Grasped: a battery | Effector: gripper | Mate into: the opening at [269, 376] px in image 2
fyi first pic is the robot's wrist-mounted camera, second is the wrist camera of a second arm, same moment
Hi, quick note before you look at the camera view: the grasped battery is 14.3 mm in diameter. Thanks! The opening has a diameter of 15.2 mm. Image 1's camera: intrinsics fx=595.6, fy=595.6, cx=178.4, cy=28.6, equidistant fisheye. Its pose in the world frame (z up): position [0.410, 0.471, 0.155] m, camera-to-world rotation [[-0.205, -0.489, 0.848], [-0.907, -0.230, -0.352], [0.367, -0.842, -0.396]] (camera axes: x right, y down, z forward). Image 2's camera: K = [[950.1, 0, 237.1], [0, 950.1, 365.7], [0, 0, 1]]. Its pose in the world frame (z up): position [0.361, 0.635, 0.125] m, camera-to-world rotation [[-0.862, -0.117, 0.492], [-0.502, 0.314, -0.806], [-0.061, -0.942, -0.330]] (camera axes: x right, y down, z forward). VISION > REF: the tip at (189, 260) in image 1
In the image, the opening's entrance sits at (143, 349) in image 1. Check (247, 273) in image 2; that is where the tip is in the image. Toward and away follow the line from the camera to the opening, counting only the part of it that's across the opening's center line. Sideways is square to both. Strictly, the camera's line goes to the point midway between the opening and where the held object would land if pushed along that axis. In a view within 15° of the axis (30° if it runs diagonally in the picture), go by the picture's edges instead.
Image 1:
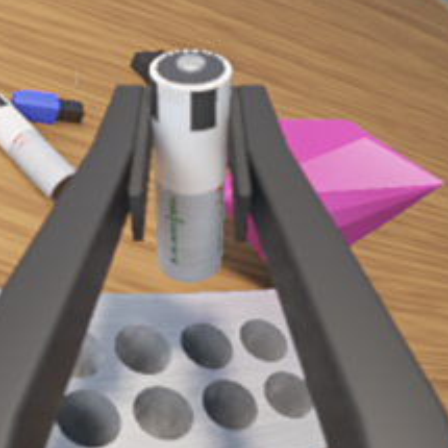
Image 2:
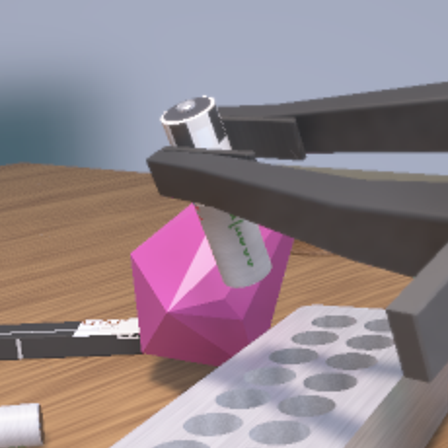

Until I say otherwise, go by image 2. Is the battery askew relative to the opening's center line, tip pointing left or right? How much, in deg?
15 deg right
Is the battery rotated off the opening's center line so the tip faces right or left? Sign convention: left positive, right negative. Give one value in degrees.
-15
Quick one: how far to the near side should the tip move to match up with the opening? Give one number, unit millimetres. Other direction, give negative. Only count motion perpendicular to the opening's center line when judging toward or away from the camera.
5.0
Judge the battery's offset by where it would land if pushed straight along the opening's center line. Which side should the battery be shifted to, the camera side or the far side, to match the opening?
The camera side, 5.0 mm.
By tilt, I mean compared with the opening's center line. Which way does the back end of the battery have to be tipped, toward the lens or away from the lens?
Away from the lens
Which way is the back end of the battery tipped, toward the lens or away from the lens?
Toward the lens
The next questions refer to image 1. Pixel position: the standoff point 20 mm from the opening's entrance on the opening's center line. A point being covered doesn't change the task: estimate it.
(172, 305)
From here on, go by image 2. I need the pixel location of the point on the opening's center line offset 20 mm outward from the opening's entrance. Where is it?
(266, 308)
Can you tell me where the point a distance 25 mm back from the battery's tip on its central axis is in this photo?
(219, 196)
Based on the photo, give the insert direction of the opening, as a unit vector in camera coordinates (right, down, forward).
[0.06, 0.94, 0.33]
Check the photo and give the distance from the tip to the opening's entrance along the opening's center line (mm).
28.9
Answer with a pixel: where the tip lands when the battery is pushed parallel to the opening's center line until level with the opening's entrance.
(253, 371)
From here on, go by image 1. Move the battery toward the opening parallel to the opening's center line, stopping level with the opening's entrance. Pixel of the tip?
(146, 328)
